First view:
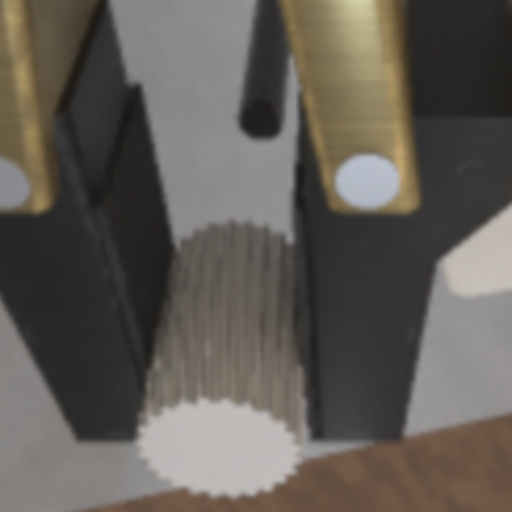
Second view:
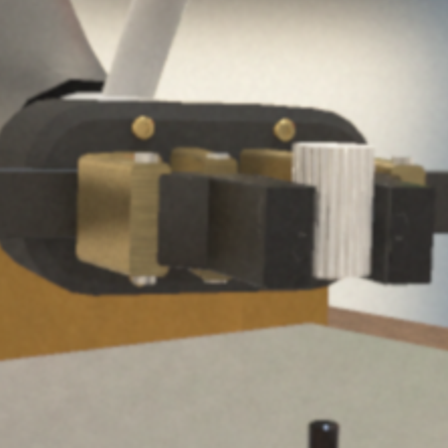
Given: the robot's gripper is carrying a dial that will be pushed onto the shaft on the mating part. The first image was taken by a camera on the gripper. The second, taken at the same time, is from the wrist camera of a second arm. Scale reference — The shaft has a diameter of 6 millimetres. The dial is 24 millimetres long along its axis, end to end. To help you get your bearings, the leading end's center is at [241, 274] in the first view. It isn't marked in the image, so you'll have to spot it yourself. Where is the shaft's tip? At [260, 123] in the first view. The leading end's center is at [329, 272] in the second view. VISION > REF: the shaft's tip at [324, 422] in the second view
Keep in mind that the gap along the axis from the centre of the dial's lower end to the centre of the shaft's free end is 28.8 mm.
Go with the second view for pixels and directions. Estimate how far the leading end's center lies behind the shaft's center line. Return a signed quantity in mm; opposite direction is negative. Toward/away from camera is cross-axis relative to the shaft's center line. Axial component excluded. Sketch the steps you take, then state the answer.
The second view: leading end at [329, 272], shaft at [324, 422]
The first view: leading end at [241, 274], shaft at [260, 123]
Let g be the gap along the axis, d the offset away from the second view's camera, and s the offset to the right in the second view
s ≈ 0.0 mm
In the second view it looks 28.0 mm out along the axis: 0.97 g + 0.22 d = 28.0
In the first view it looks 15.9 mm out along the axis: 0.55 g - 0.81 d + 0.2 s = 15.9
Solving: g = 28.9 mm, d = 0.0 mm
Answer: 0.0
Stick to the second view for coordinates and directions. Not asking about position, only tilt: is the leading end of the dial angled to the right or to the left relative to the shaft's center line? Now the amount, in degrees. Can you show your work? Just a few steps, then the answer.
Leading end at [329, 272]
20 mm back along its center line: [333, 166]
If it were straight, that would be at [333, 166]
The difference has a component of 0.0 px to the left
At about 5.36 px/mm, that's 0.0 / 5.36 = 0.0 mm
Its tail end leans asin(0.0 / 20) = 0° that way
Answer: 0°
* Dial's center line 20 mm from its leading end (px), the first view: [223, 418]
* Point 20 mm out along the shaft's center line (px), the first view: [248, 222]
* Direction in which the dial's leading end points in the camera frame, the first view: [0.00, -0.78, 0.63]
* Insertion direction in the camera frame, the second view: [-0.03, 0.99, 0.10]
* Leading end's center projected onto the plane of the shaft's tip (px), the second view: [324, 422]
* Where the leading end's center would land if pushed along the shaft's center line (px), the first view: [260, 123]
